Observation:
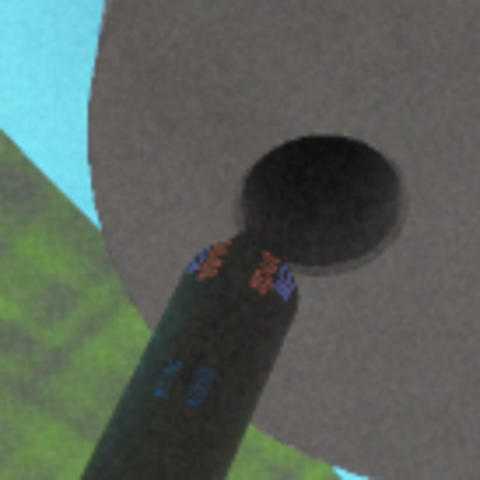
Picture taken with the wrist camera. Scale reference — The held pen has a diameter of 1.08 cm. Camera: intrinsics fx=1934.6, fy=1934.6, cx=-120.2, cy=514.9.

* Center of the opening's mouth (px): x=320, y=206
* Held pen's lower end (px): x=277, y=211
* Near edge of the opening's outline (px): x=321, y=138
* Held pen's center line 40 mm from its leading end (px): x=157, y=469
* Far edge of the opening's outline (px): x=319, y=270
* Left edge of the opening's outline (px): x=240, y=208
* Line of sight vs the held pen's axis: 35°
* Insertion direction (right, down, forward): [0.16, -0.68, 0.72]
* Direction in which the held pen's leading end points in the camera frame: [0.38, -0.63, 0.67]
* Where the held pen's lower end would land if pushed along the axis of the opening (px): x=278, y=189
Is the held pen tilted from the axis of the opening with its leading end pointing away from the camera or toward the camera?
Away
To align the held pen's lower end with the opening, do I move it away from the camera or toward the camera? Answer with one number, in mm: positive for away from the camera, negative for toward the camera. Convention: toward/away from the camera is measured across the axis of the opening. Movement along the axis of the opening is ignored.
2
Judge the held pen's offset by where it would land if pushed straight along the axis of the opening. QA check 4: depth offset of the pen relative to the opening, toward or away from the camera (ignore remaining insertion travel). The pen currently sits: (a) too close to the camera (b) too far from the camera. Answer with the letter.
a
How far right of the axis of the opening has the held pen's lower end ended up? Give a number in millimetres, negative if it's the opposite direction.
-4
